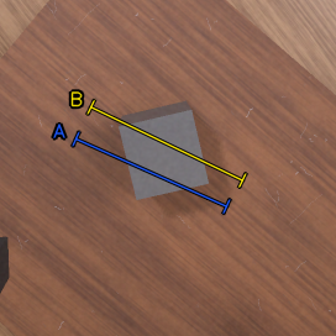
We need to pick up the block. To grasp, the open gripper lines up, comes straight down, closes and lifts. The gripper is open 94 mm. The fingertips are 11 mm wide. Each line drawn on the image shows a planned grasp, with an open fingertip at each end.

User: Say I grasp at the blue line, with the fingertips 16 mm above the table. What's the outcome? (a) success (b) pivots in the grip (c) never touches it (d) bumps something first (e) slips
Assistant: e
